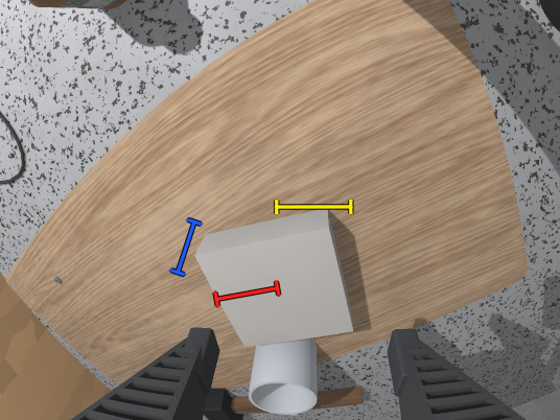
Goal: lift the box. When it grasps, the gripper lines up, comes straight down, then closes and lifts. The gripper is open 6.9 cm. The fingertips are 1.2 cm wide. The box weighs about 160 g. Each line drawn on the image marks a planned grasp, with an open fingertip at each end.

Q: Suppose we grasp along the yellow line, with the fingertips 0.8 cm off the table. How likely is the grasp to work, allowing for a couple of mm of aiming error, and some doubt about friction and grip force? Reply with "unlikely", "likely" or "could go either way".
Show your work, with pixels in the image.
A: Open fingertips: (276, 206) and (350, 206)
Way in: clear.
The fingers overlap it by 2.9 cm from their tips.
They meet a corner or a slope.
That's too steep for friction to hold.
Answer: unlikely
